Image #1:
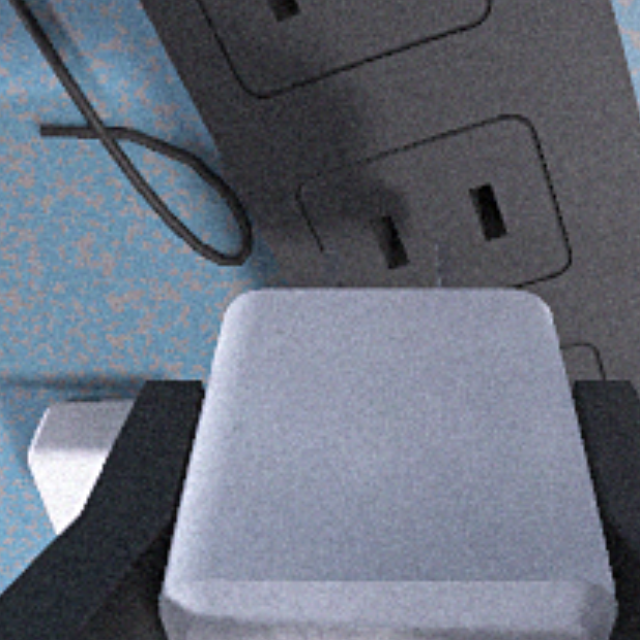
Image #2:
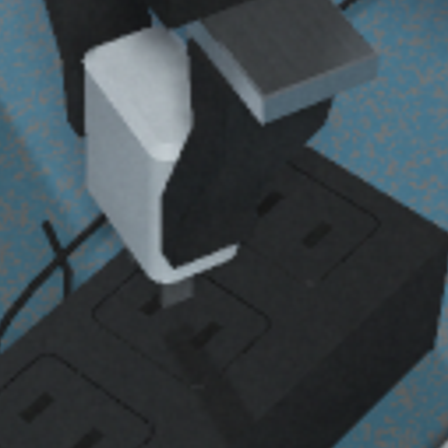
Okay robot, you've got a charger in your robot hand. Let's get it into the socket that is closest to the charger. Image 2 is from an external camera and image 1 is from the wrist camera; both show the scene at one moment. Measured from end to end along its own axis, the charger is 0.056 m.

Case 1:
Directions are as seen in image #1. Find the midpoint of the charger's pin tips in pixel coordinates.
[388, 264]

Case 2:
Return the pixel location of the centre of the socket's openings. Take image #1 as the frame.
[438, 227]

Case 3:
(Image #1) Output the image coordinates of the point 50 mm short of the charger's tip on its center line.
[388, 620]

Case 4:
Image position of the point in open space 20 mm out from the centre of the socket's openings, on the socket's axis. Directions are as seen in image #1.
[447, 321]

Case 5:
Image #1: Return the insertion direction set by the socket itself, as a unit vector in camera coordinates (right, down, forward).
[0.00, -0.70, 0.72]

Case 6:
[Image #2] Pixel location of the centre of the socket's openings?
[180, 318]

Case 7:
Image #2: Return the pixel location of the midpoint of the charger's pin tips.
[160, 278]

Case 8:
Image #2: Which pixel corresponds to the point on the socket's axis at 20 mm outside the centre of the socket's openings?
[182, 254]

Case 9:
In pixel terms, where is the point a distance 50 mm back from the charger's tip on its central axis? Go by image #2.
[162, 105]

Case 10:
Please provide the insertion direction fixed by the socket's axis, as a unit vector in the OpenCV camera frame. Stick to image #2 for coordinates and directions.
[0.04, 0.65, 0.76]

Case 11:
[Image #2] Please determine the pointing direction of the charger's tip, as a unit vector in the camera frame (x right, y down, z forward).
[0.04, 0.65, 0.76]

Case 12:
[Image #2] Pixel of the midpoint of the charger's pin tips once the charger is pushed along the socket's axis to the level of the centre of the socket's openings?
[160, 299]

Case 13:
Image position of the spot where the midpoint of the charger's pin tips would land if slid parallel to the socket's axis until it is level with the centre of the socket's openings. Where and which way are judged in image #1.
[388, 236]

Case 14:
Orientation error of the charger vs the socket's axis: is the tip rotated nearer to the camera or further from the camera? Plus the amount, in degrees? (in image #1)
0°

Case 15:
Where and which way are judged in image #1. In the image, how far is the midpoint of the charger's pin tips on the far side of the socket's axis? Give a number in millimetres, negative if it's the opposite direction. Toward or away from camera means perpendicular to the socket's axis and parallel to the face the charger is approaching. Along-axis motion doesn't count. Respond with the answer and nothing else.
+0.9

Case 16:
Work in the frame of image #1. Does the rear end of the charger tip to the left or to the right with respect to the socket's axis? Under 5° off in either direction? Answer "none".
none

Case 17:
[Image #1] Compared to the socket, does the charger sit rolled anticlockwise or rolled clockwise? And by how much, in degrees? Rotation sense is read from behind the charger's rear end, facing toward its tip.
clockwise, 20°

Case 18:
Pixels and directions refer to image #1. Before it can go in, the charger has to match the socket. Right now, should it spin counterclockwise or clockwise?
counterclockwise

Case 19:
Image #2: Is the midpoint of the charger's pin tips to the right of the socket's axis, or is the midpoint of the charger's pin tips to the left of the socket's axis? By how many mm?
left, 4.2 mm

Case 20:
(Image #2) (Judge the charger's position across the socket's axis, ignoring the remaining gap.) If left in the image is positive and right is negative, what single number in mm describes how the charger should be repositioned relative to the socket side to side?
-4.2 mm
